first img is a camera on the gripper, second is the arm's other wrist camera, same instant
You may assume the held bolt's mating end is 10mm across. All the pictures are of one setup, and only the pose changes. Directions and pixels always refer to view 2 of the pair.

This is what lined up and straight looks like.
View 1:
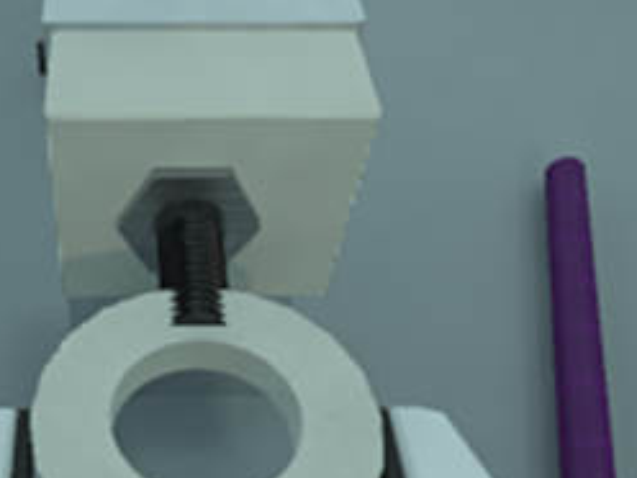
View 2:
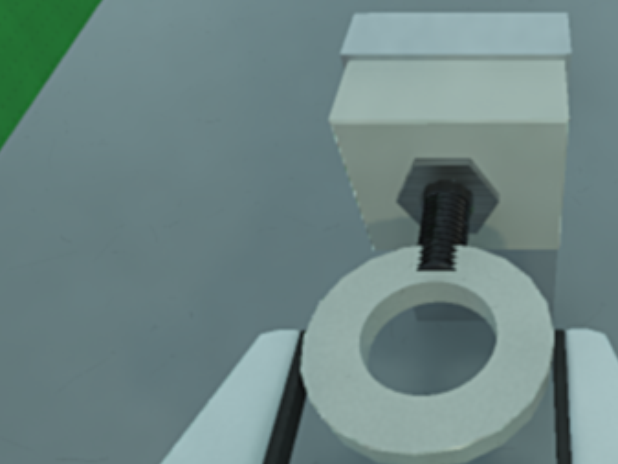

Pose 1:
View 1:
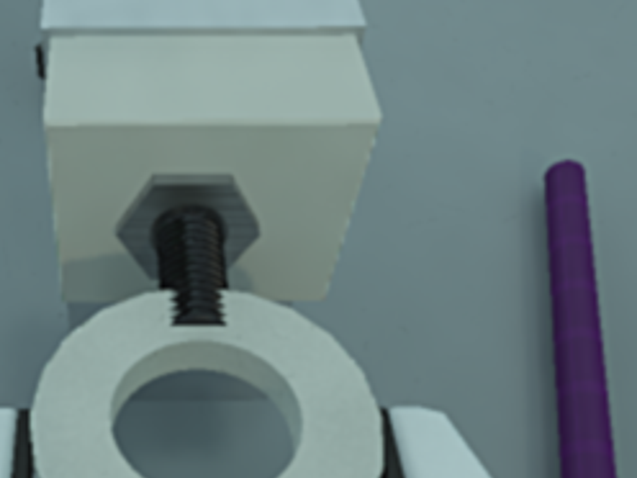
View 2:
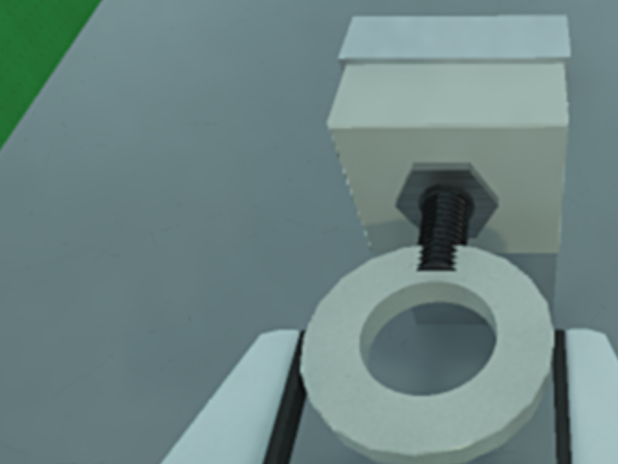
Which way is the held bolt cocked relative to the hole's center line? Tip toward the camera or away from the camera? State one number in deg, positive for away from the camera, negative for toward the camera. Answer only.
0
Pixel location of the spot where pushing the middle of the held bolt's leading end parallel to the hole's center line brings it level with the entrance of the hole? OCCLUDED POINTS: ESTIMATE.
(447, 205)

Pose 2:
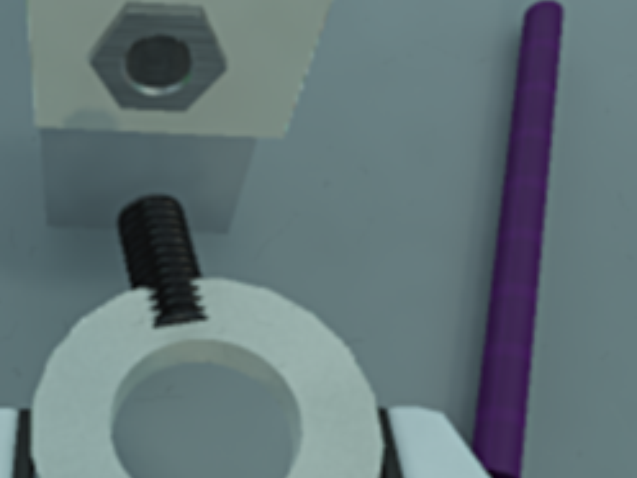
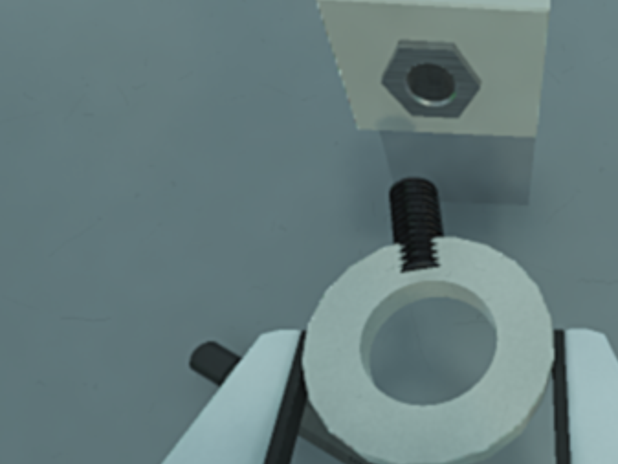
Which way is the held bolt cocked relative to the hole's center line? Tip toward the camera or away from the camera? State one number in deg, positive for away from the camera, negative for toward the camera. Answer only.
6
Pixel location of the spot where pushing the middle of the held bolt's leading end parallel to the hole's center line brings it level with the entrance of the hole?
(424, 87)

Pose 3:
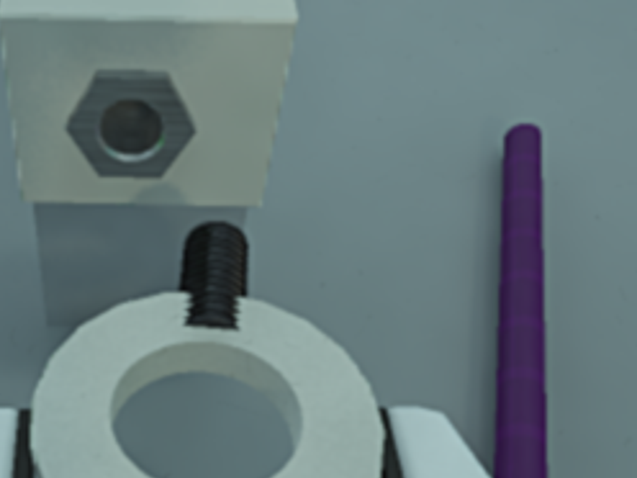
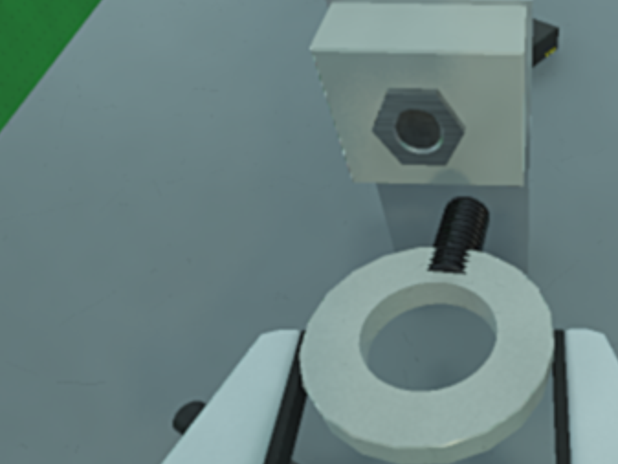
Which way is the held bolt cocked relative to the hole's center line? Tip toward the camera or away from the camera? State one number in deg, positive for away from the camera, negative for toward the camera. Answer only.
1
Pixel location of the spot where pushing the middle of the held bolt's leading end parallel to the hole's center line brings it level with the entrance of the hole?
(476, 144)
